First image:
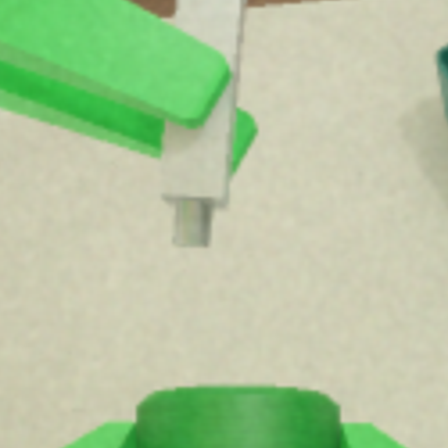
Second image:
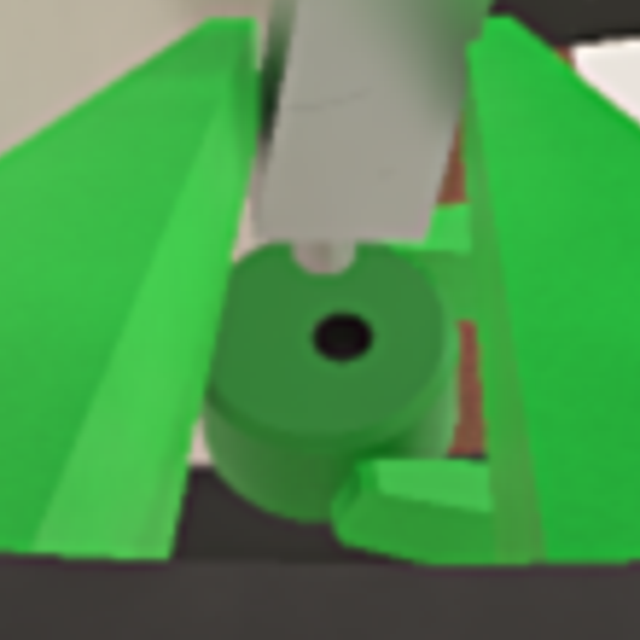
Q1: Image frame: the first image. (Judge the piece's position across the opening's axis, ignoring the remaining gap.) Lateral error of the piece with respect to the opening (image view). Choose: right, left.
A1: Left
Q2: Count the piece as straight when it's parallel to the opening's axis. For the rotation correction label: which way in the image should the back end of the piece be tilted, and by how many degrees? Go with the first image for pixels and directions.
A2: Left, 4.0°
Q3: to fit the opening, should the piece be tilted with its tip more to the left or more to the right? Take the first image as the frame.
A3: right
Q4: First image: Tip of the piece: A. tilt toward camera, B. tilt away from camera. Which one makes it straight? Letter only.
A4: A
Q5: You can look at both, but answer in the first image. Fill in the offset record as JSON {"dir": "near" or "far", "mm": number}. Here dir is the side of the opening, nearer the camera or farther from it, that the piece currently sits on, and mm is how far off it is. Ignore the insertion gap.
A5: {"dir": "far", "mm": 3.1}
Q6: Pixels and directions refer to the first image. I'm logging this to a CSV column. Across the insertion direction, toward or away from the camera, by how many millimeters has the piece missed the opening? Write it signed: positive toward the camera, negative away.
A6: -3.1
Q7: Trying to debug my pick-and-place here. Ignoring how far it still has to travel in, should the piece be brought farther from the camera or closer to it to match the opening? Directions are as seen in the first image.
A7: Closer
